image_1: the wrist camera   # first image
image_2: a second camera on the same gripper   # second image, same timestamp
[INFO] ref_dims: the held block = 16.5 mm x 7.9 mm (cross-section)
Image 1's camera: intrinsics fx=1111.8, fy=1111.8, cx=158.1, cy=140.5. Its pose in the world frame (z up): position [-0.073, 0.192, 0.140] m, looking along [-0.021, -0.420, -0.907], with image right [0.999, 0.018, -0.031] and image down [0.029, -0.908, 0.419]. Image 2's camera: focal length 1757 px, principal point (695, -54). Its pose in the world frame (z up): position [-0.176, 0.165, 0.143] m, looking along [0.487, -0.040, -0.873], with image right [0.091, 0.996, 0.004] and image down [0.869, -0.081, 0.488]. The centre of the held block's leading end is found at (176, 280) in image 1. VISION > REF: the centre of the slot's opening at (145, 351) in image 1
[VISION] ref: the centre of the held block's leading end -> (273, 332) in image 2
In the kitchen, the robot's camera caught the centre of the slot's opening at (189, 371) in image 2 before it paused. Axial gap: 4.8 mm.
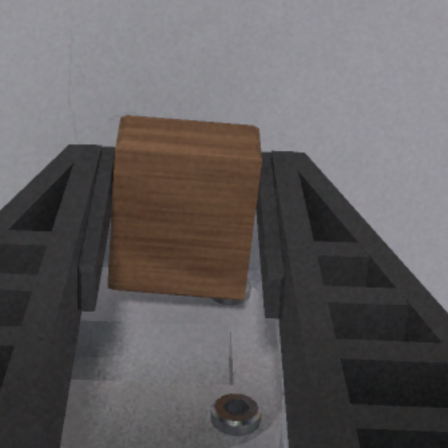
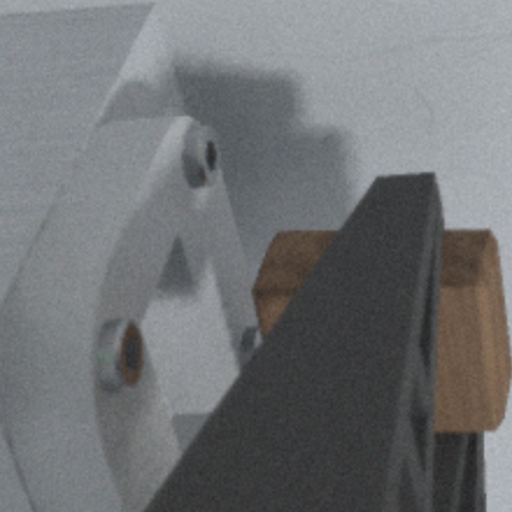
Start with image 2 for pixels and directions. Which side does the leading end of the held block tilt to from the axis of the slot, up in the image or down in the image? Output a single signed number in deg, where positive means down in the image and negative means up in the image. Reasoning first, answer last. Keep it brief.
Leading end at (273, 332)
20 mm back along its center line: (495, 330)
If it were straight, that would be at (495, 316)
The difference has a component of 14.2 px down in the image
At about 11.49 px/mm, that's 14.2 / 11.49 = 1.2 mm
Its back end leans asin(1.2 / 20) = 3° that way, so its leading end points up in the image
So: -3
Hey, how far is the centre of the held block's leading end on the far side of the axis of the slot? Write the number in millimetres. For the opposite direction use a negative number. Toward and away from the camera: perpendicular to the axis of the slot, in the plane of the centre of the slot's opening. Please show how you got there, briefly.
Image 2: leading end at (273, 332), slot at (189, 371)
Image 1: leading end at (176, 280), slot at (145, 351)
Let g be the gap along the axis, d the offset away from image 2's camera, and s the offset downward in image 2
s ≈ -2.8 mm
In image 2 it looks 7.3 mm out along the axis: 0.95 g + 0.33 d = 7.3
In image 1 it looks 3.7 mm across the axis (right is positive): 0.68 d + 0.73 s = 3.7
Solving: g = 4.7 mm, d = 8.4 mm
So: +8.4
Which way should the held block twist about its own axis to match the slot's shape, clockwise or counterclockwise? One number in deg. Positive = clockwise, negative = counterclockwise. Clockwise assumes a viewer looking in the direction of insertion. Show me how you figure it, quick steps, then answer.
Across its leading end, its midline runs from (260, 266) to (286, 395)
Matched to the slot, that would run from (260, 267) to (286, 394)
So it's rolled about 1° clockwise
So: -1
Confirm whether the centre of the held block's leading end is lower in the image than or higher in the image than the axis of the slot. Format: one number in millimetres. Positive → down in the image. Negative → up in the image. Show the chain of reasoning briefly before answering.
Leading end at (273, 332), slot at (189, 371)
Gap along the axis ≈ 4.8 mm
Pushed straight in, it lands at (220, 336)
Its miss has a component of 32.8 px up in the image
Scale that way ≈ 11.77 px/mm
Offset = 32.8 / 11.77 = 2.8 mm
So: -2.8
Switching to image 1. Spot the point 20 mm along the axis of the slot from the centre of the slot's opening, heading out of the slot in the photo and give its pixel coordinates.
(147, 201)
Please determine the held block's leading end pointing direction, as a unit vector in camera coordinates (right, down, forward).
[-0.07, 0.89, 0.45]
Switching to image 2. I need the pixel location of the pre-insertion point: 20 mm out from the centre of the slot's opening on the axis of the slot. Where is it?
(423, 354)
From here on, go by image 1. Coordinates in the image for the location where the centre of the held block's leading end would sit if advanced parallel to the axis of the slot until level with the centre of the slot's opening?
(175, 313)
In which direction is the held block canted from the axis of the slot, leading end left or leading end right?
Left
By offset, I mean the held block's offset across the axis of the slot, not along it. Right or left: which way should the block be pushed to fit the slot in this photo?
It should be pushed to the left.
